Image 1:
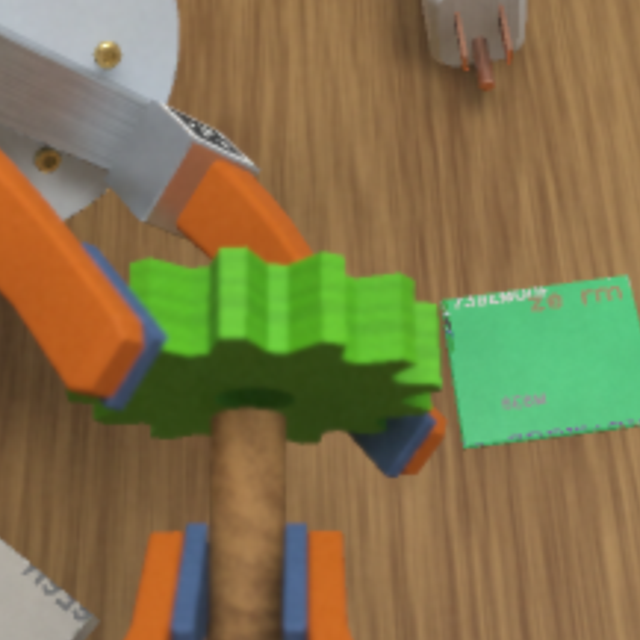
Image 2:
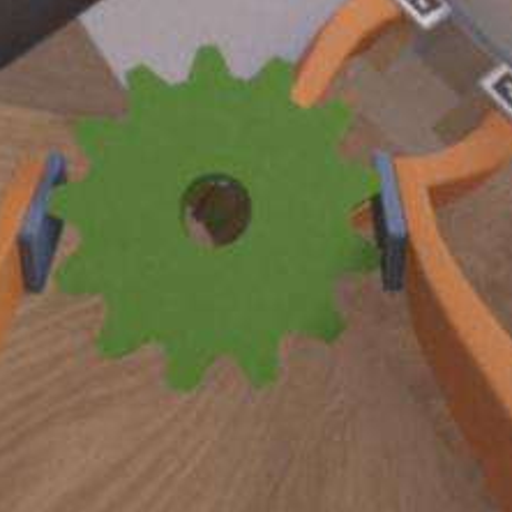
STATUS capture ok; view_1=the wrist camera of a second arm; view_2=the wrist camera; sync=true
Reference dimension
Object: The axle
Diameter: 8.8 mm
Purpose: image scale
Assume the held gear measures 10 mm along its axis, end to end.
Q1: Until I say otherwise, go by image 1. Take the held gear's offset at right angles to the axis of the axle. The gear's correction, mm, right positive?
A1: -1 mm
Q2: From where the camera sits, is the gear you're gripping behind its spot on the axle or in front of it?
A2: Behind
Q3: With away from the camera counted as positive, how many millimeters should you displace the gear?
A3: -2 mm
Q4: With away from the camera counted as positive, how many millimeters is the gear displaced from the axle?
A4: 2 mm
